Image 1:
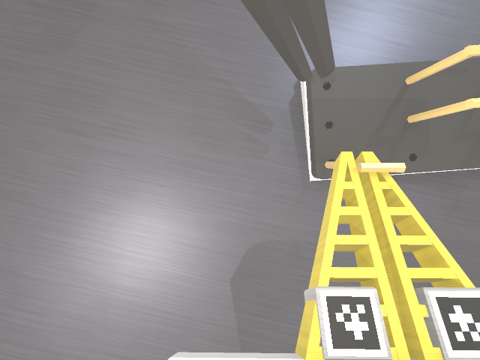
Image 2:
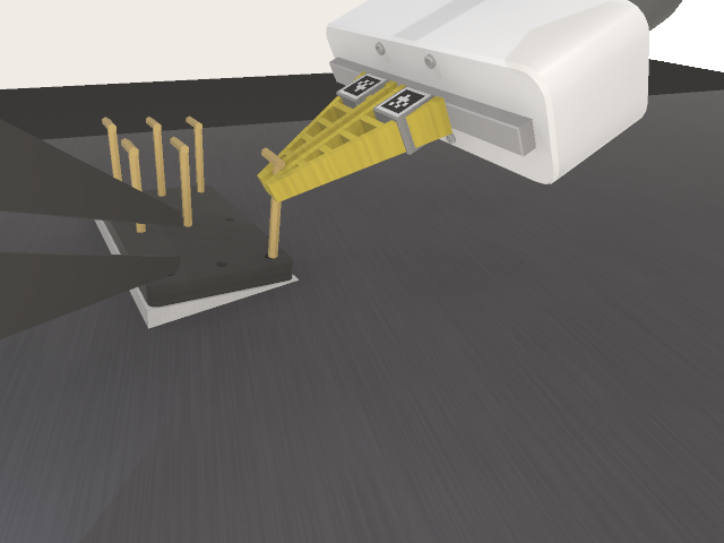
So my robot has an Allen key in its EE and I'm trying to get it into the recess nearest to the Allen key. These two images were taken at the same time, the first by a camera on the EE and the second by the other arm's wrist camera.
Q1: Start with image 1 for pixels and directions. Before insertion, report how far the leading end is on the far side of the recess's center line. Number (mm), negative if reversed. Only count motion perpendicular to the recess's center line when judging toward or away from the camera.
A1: -1.9
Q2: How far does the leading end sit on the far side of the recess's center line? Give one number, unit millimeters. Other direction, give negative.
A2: -1.9
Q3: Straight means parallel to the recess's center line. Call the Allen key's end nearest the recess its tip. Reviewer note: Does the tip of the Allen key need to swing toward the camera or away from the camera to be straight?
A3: The tip needs to swing 1.8° toward the camera.
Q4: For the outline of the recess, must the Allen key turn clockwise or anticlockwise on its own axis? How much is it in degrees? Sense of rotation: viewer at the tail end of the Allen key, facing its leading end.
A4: Unclear from this view: somewhere between 12.0 deg clockwise and 20.0 deg anticlockwise. A closer look or another angle would help.
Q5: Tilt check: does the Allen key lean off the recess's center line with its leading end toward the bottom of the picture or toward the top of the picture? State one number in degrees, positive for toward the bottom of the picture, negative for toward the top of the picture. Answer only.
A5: -1.3
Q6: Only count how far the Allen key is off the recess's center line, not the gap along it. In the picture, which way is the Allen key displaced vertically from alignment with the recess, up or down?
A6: Down
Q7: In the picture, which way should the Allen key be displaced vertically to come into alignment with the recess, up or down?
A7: Up
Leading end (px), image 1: (328, 164)
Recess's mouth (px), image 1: (331, 163)
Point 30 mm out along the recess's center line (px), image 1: (360, 162)
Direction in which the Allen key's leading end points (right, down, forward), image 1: [0.01, -0.06, 1.00]
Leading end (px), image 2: (272, 256)
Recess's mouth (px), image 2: (269, 256)
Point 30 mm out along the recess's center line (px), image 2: (270, 184)
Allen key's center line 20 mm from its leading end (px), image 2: (275, 210)
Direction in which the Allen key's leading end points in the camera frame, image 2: [-0.13, 0.88, 0.46]
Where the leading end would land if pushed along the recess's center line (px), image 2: (272, 257)
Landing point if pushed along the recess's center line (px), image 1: (327, 164)
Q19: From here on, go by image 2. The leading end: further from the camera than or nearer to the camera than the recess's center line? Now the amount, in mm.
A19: 1.4 mm nearer
